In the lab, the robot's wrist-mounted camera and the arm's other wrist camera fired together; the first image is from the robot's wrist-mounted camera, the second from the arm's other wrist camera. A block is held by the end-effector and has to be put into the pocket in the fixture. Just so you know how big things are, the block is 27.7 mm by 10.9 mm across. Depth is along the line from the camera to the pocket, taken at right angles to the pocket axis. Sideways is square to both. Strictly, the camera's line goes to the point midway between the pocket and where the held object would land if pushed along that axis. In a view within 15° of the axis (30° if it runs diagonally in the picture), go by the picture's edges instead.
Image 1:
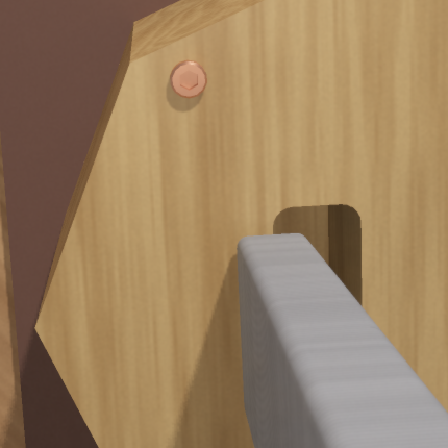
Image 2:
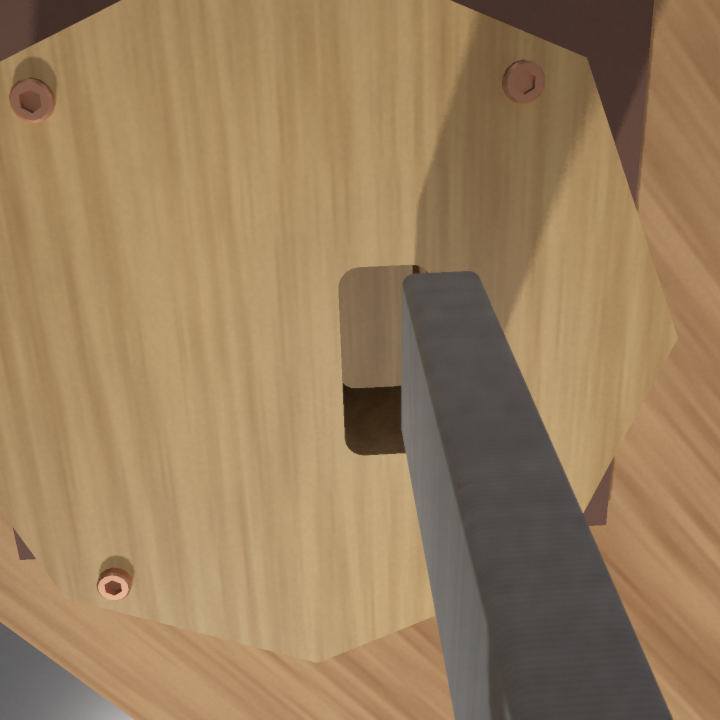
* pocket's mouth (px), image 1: (318, 299)
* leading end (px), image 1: (275, 324)
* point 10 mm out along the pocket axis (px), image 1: (331, 328)
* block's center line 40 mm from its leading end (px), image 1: (327, 440)
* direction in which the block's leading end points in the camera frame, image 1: [-0.04, -0.03, 1.00]
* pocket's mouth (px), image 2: (387, 364)
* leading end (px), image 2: (438, 358)
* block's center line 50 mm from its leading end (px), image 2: (514, 622)
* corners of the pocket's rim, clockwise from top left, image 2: (337, 268), (432, 263), (432, 451), (345, 456)
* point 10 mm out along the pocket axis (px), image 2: (393, 391)
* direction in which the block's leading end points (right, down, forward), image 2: [-0.06, -0.50, 0.86]
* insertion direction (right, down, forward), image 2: [-0.06, -0.38, 0.92]
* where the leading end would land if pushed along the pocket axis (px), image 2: (435, 349)
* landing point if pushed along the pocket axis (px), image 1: (272, 314)

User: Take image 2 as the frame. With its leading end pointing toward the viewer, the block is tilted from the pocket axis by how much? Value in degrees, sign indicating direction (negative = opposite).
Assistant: 8

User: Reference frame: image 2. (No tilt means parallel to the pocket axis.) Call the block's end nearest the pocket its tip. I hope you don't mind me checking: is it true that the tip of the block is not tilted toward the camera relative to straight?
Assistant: No

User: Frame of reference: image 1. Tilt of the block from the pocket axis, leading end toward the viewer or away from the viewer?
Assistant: away
